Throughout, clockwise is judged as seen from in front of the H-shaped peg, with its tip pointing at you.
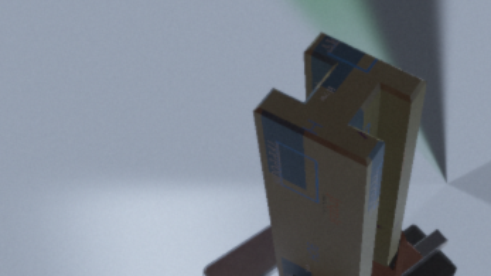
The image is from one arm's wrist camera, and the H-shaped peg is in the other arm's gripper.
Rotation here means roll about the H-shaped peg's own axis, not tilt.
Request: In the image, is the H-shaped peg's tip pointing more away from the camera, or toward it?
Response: Toward

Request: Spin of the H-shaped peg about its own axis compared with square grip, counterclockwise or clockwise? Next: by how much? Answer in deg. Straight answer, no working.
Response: 20.6° counterclockwise
